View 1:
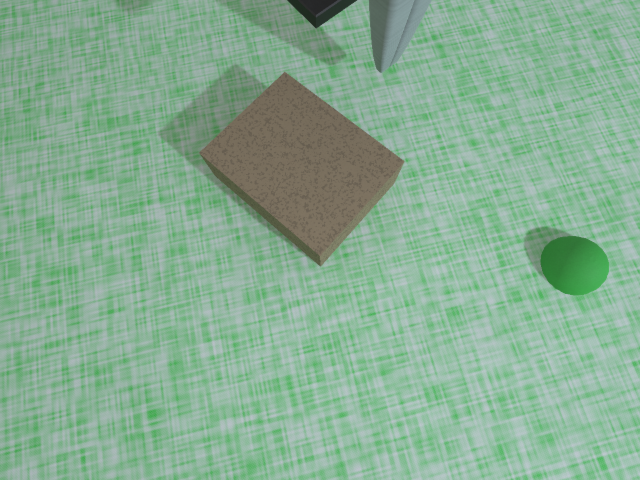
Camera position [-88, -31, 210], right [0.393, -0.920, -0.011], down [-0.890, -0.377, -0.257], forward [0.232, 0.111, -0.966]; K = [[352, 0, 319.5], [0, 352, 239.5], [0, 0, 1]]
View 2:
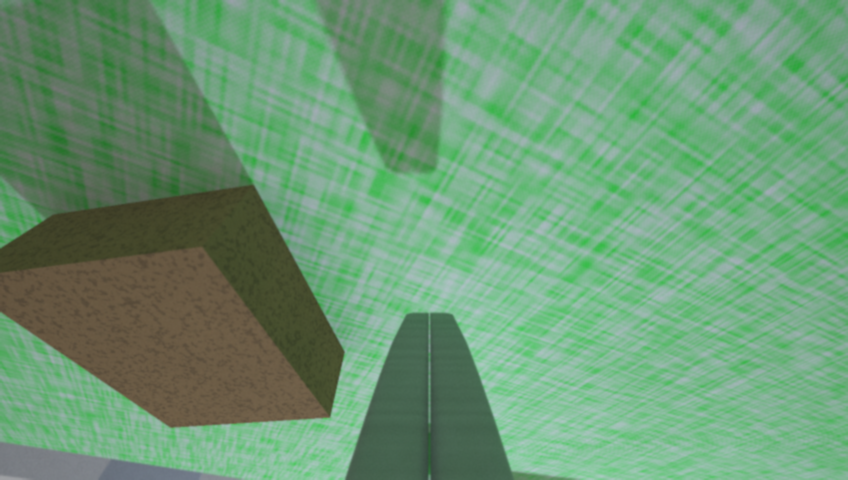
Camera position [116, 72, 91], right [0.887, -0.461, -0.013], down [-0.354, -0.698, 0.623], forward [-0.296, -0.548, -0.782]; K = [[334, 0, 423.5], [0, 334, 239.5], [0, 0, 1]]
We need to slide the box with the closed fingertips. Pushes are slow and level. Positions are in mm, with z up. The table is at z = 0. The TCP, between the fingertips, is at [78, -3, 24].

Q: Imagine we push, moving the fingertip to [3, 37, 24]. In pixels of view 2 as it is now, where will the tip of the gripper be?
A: [160, 310]

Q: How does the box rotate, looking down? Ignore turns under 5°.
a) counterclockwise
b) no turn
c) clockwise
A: a

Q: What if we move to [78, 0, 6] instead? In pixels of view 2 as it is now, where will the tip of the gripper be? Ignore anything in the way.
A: [425, 270]

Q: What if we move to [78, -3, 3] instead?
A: [429, 269]
